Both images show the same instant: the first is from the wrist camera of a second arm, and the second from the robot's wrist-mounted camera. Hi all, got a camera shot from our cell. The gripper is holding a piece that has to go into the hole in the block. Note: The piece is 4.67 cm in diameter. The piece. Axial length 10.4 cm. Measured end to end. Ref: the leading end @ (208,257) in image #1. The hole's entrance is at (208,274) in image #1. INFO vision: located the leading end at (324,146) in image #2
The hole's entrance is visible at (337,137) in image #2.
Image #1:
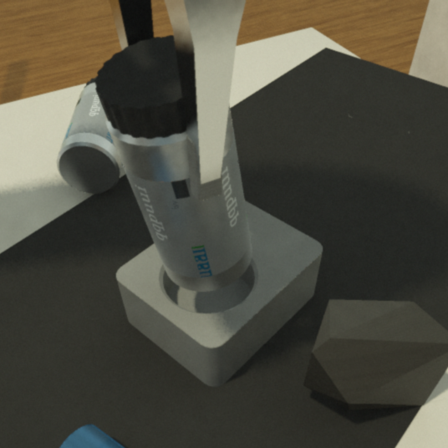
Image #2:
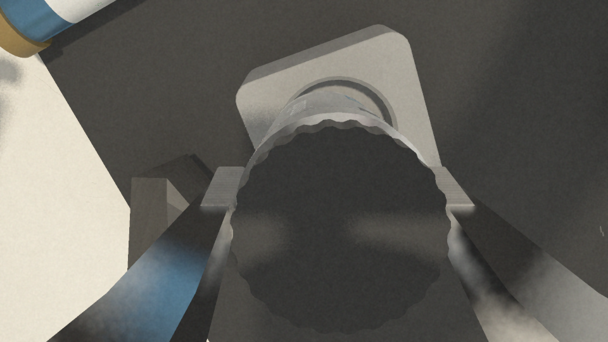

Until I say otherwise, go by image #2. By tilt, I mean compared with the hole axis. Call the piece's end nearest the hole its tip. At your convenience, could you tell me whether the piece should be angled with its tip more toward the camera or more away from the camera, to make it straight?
Toward
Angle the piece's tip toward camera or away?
toward
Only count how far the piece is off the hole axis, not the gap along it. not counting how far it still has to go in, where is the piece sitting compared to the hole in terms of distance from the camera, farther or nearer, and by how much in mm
nearer, 3.9 mm
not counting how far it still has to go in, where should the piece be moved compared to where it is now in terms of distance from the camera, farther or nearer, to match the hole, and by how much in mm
farther, 3.9 mm
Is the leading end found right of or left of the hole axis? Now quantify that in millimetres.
6.2 mm left
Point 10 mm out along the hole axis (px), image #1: (208,262)
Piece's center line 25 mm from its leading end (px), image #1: (199,224)
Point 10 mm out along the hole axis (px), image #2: (338,144)
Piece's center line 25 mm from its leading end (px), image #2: (326,158)
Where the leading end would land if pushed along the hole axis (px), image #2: (322,131)
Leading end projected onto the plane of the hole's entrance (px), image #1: (209,284)
